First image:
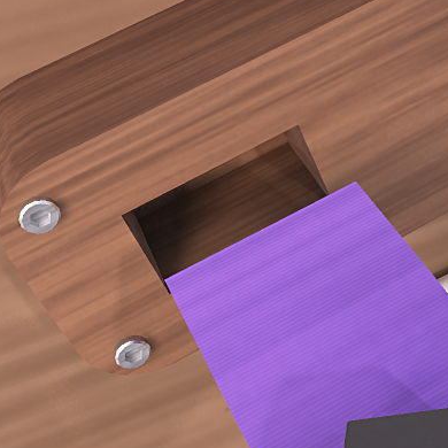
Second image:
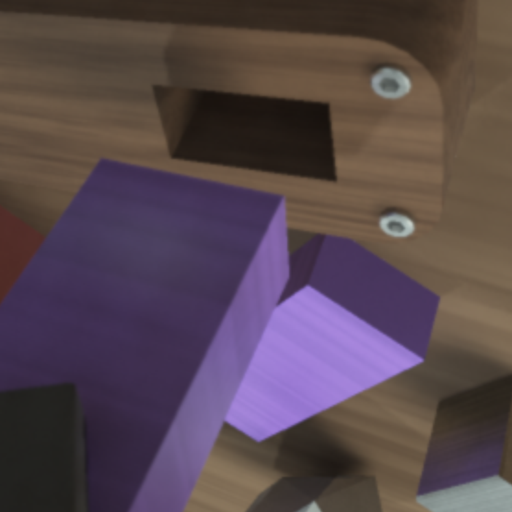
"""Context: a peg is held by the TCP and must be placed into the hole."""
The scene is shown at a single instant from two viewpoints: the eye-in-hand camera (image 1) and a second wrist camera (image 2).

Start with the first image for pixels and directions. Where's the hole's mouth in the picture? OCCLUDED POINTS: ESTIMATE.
(233, 210)
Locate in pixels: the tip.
(280, 270)
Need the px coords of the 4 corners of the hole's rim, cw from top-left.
(121, 215), (298, 124), (334, 206), (169, 294)
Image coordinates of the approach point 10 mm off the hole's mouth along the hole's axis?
(257, 252)
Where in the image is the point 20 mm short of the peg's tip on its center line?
(353, 383)
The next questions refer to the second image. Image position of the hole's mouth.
(243, 132)
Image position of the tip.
(194, 216)
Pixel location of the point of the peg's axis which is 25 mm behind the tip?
(104, 376)
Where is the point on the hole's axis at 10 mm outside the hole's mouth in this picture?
(218, 187)
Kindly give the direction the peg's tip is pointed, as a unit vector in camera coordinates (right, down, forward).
[0.46, -0.64, 0.61]
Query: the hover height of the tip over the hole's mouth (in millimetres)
15 mm
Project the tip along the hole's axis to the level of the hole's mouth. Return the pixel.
(234, 132)
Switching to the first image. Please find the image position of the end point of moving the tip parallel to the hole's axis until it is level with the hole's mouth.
(242, 205)
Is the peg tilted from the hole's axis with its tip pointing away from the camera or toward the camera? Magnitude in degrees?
toward, 3.8°
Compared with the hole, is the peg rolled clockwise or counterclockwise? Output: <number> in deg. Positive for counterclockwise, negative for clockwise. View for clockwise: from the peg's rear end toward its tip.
-2.4
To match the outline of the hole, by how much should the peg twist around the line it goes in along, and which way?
Anticlockwise, 2.4°.
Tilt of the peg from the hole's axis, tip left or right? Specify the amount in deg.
left, 1.5°
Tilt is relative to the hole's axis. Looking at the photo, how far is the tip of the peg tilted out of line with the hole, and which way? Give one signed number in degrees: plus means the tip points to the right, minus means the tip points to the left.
-1.5°
